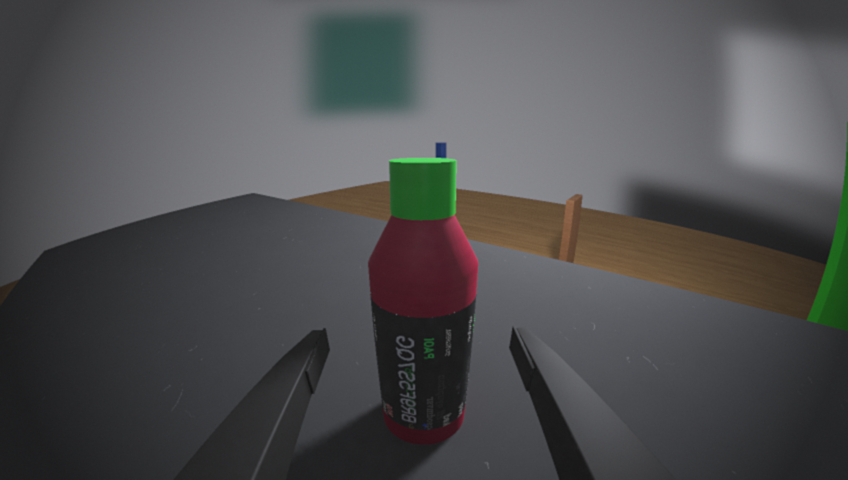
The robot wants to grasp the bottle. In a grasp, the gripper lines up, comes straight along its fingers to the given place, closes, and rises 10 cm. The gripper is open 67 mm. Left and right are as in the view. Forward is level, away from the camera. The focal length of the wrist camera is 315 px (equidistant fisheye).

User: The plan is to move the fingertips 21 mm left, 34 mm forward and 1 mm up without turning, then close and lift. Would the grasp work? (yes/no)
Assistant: no

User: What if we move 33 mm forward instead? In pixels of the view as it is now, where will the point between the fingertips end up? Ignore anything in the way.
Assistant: (420, 296)

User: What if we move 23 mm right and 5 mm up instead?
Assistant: (484, 328)

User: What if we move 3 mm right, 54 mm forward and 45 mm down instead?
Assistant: (426, 346)

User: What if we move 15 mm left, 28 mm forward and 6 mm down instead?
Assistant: (385, 313)
